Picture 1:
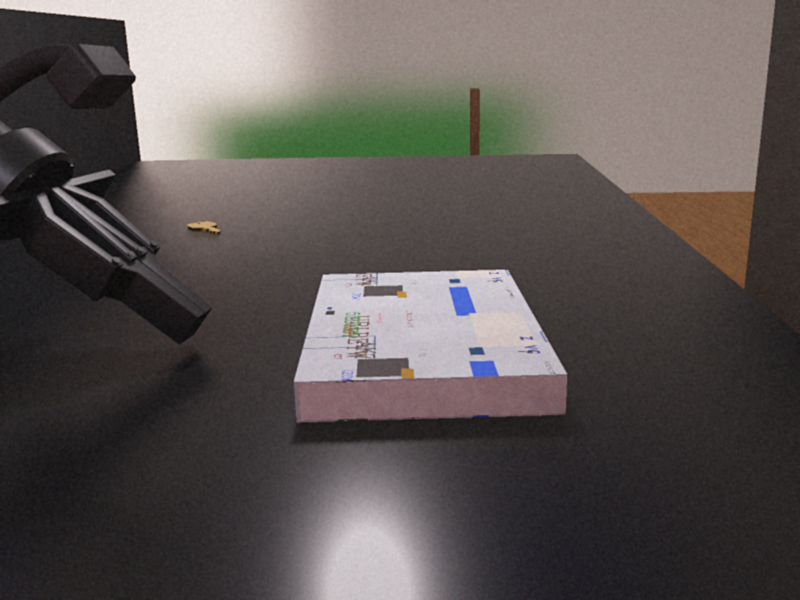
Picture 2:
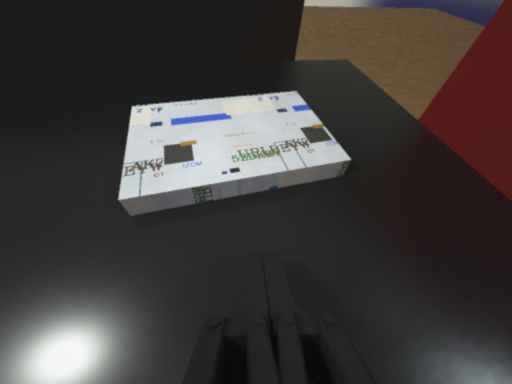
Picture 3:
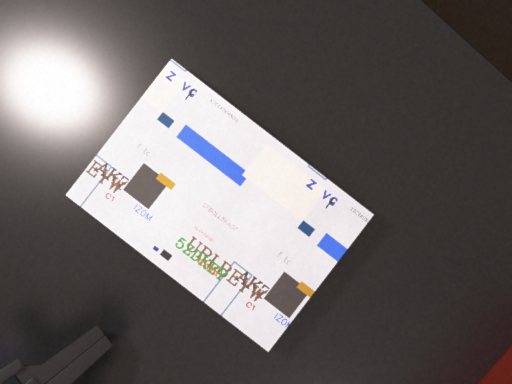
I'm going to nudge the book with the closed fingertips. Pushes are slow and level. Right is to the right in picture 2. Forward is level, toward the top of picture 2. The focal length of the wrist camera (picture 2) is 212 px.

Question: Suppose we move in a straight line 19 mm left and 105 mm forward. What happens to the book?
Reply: It slides along with almost no turn.
